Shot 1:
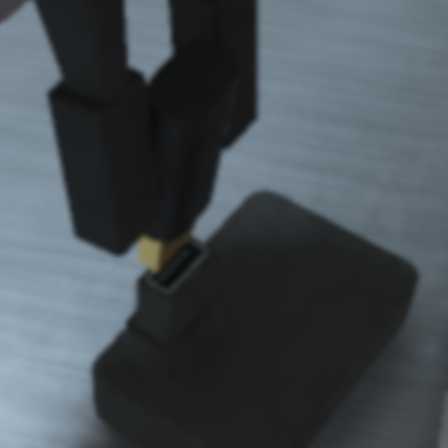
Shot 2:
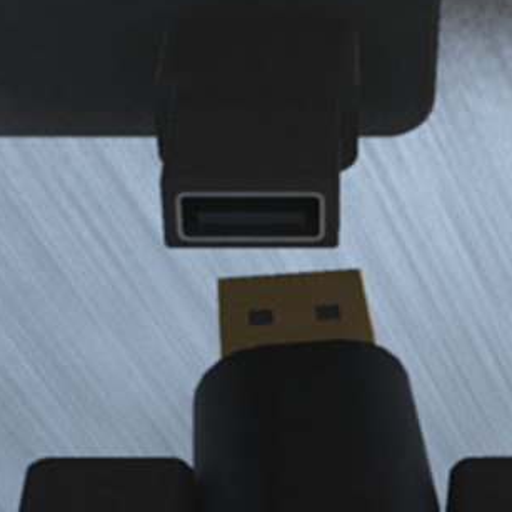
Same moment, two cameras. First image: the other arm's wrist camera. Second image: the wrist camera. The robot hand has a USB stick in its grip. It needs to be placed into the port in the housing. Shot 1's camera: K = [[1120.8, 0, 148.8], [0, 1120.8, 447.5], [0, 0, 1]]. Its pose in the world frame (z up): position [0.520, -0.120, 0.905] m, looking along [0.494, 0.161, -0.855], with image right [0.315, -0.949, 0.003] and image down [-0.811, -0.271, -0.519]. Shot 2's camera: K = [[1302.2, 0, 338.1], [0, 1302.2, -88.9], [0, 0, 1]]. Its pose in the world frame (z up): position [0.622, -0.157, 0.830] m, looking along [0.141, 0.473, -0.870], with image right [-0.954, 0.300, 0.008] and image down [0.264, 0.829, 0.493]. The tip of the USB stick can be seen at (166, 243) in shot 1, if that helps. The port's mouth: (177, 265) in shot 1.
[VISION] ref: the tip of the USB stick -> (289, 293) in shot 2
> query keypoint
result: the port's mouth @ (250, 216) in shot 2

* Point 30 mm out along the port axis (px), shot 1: (181, 145)
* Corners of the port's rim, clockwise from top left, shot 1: (185, 239), (206, 250), (168, 291), (147, 279)
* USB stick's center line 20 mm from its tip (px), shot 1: (176, 179)
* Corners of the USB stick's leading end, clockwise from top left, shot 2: (215, 276), (361, 266), (360, 311), (217, 321)
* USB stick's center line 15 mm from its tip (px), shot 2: (305, 422)
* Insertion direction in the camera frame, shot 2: [-0.01, -0.49, 0.87]
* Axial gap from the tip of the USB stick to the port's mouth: 0.92 cm
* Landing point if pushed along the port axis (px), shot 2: (291, 216)
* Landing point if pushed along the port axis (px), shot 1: (165, 277)
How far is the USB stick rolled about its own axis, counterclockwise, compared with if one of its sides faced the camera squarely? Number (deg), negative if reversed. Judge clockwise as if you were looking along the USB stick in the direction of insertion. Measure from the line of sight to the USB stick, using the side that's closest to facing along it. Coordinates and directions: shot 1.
-28.4
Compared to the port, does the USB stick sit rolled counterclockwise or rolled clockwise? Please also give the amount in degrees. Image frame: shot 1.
0.0°
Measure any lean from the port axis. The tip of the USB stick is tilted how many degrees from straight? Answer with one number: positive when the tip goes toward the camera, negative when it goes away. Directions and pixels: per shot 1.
-10.1°
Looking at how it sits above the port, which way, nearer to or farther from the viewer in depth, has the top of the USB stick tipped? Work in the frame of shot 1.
Toward the viewer
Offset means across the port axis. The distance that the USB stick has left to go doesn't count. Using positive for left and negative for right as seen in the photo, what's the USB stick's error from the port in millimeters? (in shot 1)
+2.1 mm
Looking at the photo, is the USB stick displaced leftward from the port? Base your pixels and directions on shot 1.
Yes
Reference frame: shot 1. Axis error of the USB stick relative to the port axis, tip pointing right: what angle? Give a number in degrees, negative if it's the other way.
-4.2
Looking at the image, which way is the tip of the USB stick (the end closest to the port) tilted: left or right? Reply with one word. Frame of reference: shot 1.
left
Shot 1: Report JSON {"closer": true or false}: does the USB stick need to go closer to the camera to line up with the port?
{"closer": false}
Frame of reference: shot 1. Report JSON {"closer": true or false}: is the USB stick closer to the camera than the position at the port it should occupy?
{"closer": true}
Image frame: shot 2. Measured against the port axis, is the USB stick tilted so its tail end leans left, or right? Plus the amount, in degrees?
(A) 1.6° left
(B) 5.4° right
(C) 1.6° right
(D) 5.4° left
B
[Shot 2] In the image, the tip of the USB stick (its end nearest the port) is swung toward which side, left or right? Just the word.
left
